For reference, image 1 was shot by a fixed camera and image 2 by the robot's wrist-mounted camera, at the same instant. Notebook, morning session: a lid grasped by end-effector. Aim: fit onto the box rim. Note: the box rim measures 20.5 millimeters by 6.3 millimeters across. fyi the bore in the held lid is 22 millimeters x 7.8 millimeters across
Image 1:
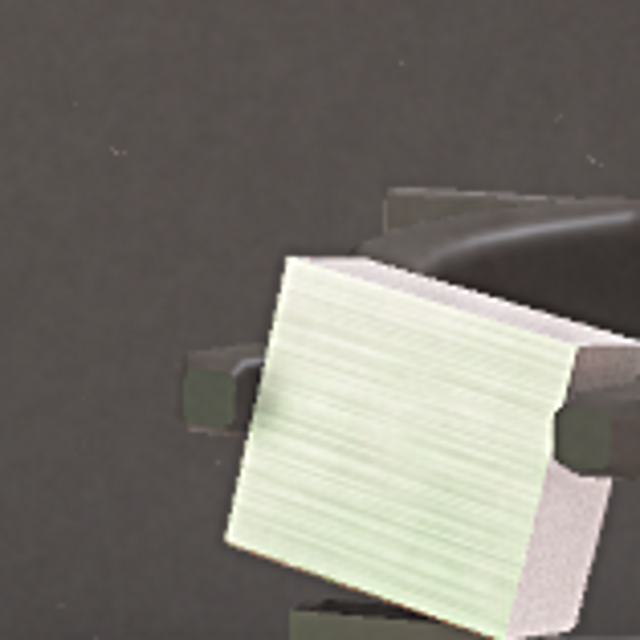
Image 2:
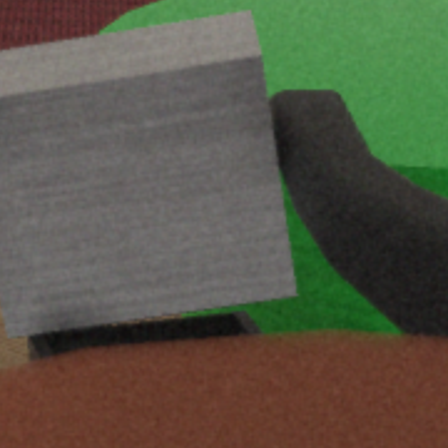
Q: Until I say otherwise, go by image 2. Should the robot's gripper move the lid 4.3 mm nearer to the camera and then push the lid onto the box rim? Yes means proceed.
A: No. Tilt the lid's top 10° to the right and 4° further from the camera, pivoting on its bottom. Roll it 16° anticlockwise, as seen from its top. Then make that move, and push it straight on.
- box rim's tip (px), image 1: (426, 614)
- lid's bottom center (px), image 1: (398, 587)
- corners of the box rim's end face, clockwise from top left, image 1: (290, 610), (312, 597), (561, 619), (544, 632)
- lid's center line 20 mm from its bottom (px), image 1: (457, 336)
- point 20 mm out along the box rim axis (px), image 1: (438, 360)
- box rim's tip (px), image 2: (148, 337)
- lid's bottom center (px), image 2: (149, 289)
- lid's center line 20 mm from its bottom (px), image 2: (113, 86)
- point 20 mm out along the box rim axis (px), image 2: (153, 124)
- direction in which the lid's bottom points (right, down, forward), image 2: [0.18, 0.92, 0.36]
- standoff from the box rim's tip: 2.7 mm
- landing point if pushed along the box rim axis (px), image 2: (149, 316)
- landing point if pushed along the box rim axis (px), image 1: (396, 621)

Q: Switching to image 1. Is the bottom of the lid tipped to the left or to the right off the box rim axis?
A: left

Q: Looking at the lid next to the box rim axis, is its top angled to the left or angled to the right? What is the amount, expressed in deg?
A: right, 11°
